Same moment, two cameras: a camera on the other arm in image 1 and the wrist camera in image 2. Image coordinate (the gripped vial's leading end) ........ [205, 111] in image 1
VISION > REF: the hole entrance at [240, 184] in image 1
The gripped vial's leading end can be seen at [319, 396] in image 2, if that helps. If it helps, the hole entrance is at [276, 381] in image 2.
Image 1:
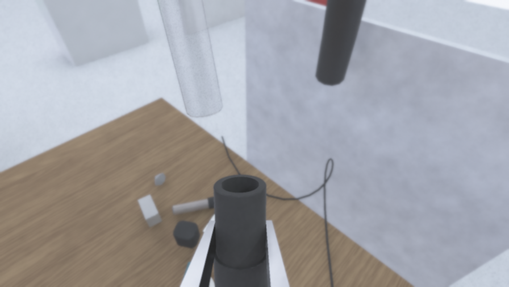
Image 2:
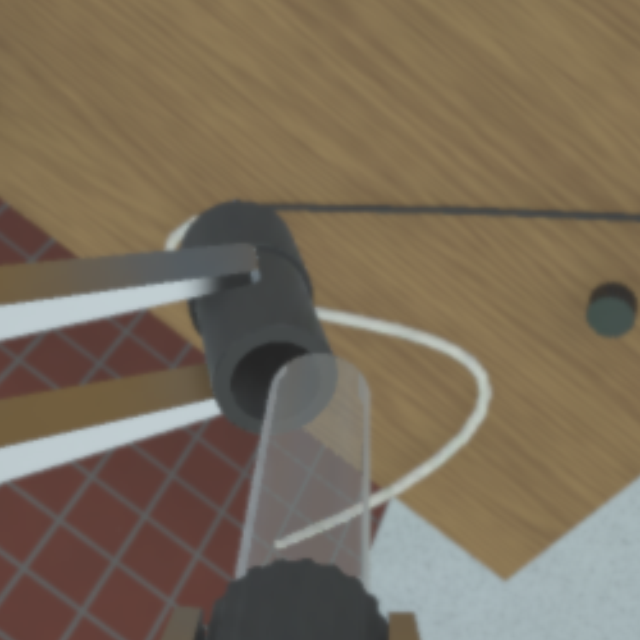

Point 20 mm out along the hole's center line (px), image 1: [239, 138]
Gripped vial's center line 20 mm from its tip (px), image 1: [194, 61]
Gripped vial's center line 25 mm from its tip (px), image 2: [312, 480]
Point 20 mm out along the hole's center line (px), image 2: [294, 443]
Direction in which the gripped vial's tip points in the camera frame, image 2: [0.01, -0.33, 0.94]
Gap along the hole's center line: 30 mm
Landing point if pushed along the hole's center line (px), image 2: [287, 307]
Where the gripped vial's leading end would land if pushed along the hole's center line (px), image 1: [208, 179]
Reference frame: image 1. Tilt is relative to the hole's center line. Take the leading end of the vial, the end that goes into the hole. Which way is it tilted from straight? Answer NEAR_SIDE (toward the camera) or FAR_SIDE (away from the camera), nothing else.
FAR_SIDE
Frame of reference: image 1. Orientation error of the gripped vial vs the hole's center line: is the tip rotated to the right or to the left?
Right
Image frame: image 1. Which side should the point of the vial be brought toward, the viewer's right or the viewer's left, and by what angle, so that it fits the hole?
The viewer's left, 9°
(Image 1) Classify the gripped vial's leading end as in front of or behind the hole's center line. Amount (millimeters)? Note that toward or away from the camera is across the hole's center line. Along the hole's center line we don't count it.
6 mm behind
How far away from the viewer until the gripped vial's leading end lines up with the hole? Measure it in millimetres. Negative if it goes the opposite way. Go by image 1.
-6
